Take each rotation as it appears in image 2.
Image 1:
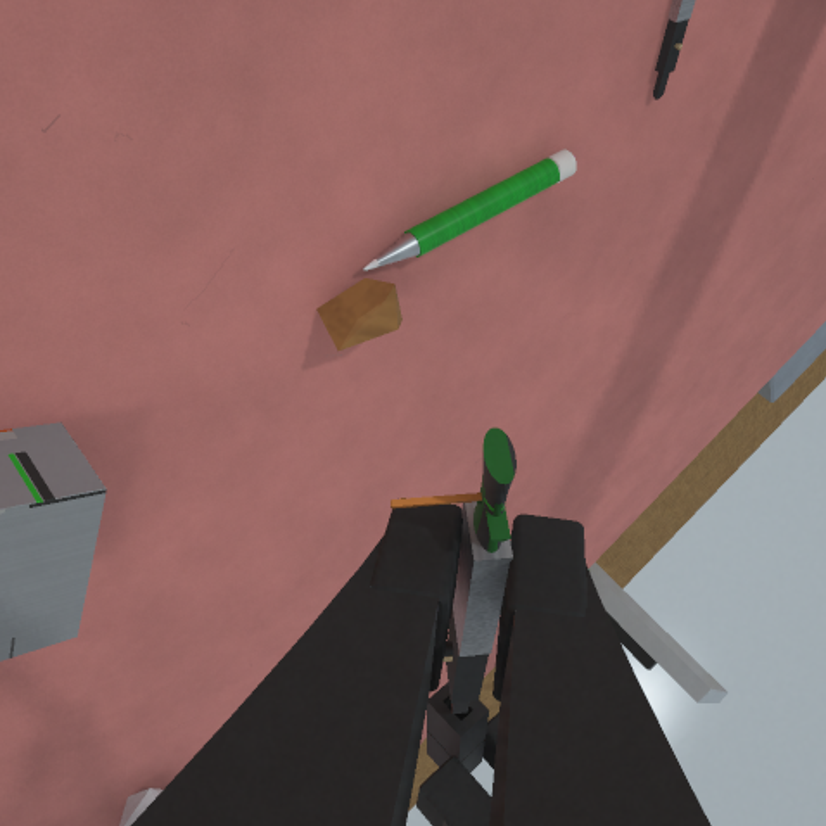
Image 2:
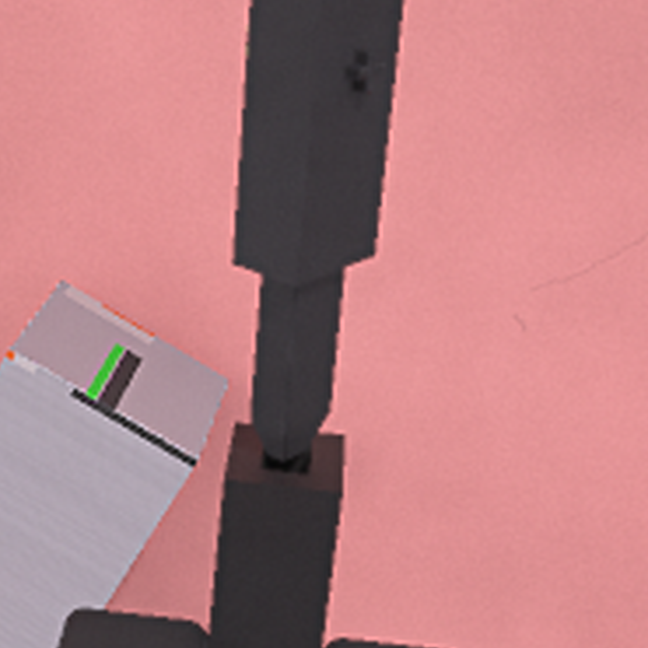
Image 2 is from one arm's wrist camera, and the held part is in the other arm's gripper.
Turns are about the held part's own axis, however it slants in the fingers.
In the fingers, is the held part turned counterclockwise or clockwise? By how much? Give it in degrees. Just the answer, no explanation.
15.1° counterclockwise
